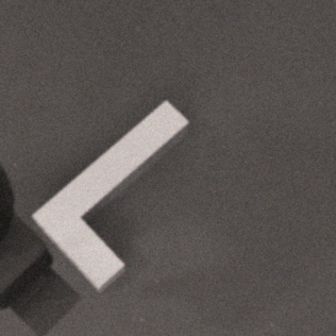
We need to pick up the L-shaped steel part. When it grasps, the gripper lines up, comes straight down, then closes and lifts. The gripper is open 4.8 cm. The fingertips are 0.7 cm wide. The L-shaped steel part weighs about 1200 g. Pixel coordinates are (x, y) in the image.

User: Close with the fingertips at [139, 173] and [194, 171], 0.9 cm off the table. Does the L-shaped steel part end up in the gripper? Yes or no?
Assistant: No
